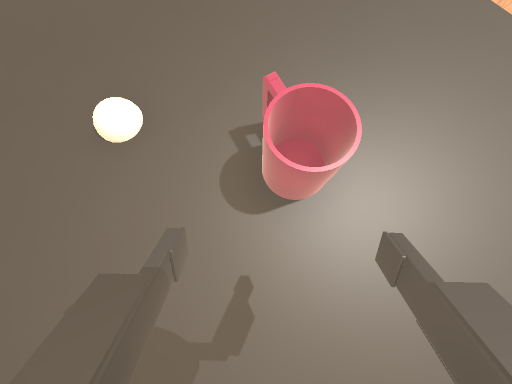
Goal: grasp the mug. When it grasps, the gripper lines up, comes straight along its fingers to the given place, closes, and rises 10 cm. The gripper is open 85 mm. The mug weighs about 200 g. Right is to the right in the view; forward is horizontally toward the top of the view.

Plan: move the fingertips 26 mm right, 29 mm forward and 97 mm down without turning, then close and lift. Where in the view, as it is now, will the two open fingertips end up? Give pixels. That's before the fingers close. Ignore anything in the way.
(252, 211) and (351, 213)

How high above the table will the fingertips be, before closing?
46 mm

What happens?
The fingers miss it, and close on air.

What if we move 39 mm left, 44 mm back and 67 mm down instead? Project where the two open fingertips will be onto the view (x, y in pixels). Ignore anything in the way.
(153, 311) and (279, 315)

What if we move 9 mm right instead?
(206, 241) and (398, 245)

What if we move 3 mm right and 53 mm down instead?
(214, 244) and (343, 247)

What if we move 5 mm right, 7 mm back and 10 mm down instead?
(201, 256) and (380, 260)
